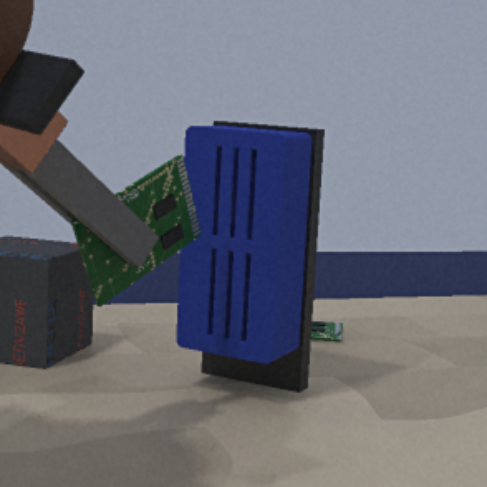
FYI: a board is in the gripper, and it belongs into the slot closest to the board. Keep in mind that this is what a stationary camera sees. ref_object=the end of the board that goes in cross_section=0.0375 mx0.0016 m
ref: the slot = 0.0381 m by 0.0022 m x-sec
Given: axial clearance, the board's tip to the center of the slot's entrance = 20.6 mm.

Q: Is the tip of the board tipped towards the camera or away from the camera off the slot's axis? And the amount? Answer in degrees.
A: towards, 21 degrees

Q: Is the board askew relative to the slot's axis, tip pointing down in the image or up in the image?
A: up

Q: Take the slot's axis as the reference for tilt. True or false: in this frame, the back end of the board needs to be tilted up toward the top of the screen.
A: True

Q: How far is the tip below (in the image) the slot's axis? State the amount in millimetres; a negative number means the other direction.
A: 0.1

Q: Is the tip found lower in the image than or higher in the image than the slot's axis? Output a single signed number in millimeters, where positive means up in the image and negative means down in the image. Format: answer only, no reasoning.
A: -0.1

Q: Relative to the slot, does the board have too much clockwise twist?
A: Yes.

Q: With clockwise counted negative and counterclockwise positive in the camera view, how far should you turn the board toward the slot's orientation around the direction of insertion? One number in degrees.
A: +2°

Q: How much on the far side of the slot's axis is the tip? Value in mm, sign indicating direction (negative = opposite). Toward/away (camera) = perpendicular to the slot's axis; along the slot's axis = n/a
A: -0.1

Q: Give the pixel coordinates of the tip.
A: (191, 195)

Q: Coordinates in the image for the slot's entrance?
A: (216, 191)

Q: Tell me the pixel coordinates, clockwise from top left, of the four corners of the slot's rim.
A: (216, 146), (221, 147), (216, 236), (212, 235)

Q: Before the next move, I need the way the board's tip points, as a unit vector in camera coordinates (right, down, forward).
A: [0.60, -0.48, 0.64]

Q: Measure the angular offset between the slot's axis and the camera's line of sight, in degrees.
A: 30 degrees

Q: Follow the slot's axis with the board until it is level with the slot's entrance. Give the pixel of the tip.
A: (216, 191)

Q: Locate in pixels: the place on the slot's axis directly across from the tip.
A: (191, 195)
